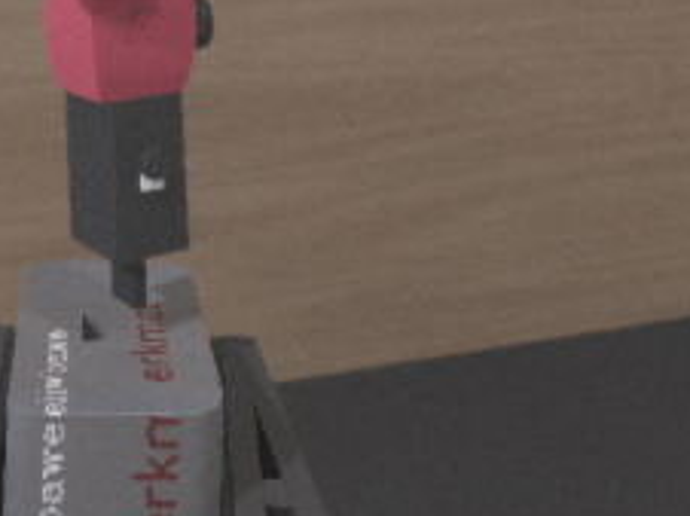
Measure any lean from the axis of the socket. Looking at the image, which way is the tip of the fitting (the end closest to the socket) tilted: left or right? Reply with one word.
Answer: right
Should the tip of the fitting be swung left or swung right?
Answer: It should be swung left.
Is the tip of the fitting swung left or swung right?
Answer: It's swung right.
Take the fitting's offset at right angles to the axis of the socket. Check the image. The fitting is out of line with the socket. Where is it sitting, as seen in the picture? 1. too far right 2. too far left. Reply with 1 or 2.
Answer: 1
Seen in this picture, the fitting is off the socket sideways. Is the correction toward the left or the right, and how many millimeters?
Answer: Toward the left, 4.2 mm
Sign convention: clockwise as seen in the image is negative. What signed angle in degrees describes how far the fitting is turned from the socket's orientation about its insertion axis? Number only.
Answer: 25
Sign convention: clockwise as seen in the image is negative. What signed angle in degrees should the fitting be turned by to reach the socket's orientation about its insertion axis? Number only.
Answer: -25
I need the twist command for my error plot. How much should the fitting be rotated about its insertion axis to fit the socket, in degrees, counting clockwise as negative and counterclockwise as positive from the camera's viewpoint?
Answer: -25°
